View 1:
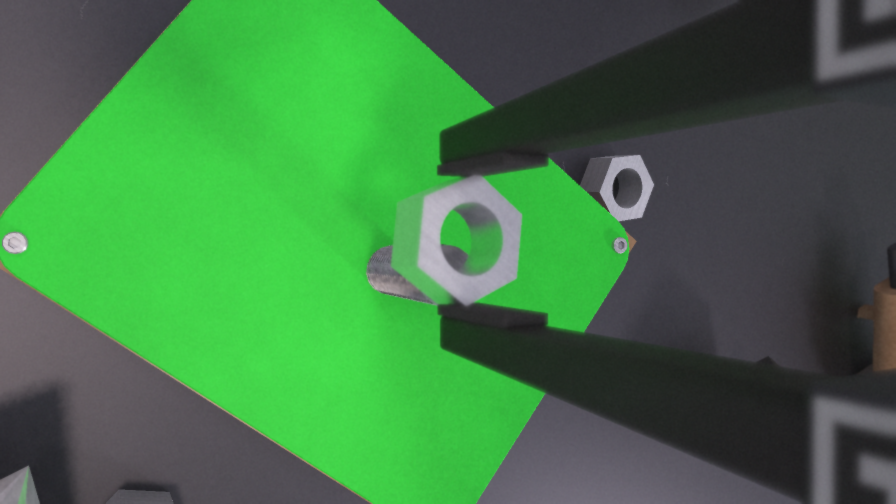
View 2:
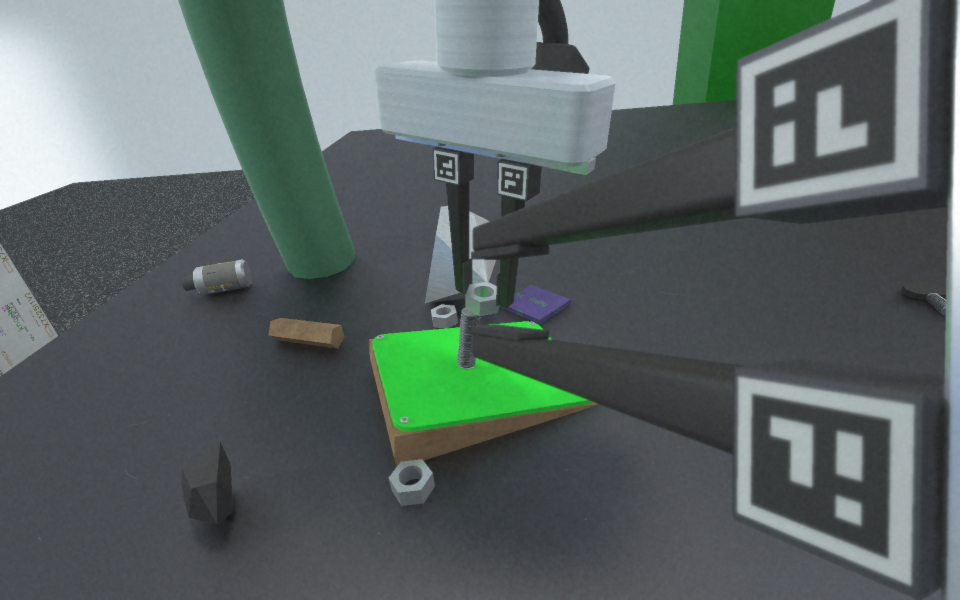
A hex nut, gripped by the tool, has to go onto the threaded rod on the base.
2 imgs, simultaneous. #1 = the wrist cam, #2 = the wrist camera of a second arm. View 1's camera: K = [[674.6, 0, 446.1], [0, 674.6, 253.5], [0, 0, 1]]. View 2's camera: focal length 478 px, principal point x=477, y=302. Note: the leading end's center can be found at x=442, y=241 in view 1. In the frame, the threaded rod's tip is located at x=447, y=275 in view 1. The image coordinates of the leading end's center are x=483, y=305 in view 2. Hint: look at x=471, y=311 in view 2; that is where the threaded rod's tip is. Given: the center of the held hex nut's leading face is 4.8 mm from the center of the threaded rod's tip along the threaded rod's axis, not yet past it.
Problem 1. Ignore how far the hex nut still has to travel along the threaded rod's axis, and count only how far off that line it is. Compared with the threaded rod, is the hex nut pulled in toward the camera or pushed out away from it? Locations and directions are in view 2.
Pulled in
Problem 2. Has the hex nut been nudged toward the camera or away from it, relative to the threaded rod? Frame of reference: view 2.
Toward it
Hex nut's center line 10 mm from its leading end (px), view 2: x=483, y=291
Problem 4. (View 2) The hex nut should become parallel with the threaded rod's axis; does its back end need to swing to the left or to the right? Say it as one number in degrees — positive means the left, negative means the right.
-3
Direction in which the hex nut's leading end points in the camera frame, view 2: [-0.02, 0.82, 0.57]
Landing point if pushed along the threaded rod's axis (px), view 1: x=432, y=241
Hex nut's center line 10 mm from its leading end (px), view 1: x=471, y=239
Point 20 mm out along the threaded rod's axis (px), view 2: x=474, y=280
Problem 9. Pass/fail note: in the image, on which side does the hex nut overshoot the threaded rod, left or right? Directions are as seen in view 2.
Right
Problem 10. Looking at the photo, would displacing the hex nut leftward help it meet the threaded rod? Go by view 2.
Yes
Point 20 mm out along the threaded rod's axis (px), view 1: x=492, y=279
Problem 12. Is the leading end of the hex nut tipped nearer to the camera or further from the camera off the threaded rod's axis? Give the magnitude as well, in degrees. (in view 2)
Further, 8 deg
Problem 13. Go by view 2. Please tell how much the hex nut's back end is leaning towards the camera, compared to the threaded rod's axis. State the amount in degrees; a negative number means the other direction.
8
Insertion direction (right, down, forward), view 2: [-0.09, 0.89, 0.44]
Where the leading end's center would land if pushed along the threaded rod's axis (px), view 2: x=482, y=312
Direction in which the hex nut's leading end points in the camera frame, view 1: [-0.50, 0.02, 0.87]
